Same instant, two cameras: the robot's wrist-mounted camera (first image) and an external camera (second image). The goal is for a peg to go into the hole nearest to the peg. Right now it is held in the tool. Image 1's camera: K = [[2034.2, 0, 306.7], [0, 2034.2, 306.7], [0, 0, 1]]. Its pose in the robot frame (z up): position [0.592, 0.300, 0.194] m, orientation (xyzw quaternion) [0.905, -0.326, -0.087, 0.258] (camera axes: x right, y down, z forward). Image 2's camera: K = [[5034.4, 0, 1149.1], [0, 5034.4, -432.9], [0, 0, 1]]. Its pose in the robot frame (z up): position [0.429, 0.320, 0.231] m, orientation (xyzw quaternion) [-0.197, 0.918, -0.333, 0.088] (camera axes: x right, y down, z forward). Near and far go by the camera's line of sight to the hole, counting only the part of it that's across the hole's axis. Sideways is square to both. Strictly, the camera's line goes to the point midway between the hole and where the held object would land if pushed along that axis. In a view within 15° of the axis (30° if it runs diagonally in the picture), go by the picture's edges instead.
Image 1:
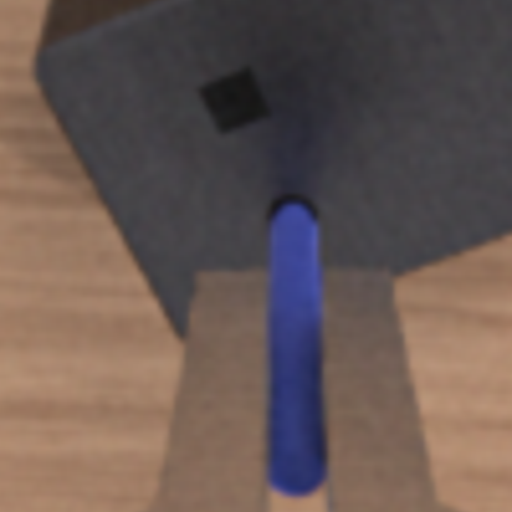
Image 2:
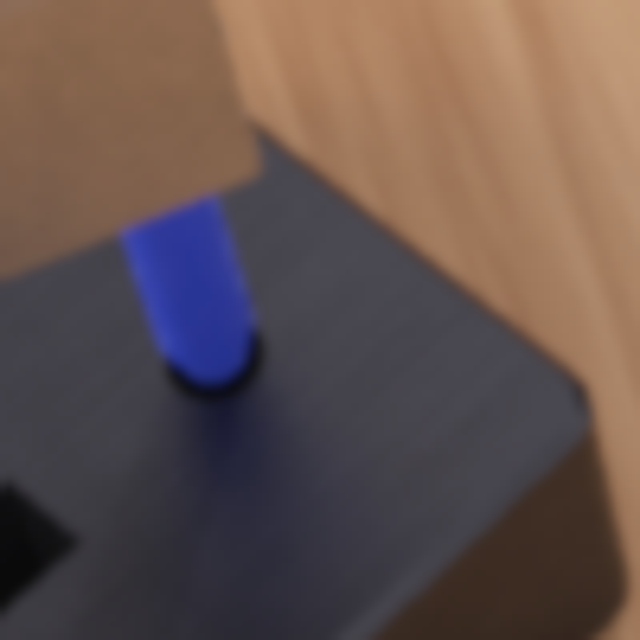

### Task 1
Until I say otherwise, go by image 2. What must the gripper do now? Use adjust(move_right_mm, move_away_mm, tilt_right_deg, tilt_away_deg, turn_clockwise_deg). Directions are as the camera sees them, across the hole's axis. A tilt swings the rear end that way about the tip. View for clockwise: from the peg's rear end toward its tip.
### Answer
adjust(0.0, -0.1, 0, 0, 0)
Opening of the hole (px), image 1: (292, 217)
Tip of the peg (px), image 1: (293, 217)
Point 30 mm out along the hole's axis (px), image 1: (294, 386)
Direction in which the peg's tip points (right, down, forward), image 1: [-0.01, -0.52, 0.85]
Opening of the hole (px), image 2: (215, 357)
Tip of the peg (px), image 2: (214, 354)
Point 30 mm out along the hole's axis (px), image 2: (99, 3)
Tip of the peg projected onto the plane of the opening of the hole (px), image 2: (215, 356)
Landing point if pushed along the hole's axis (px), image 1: (293, 217)
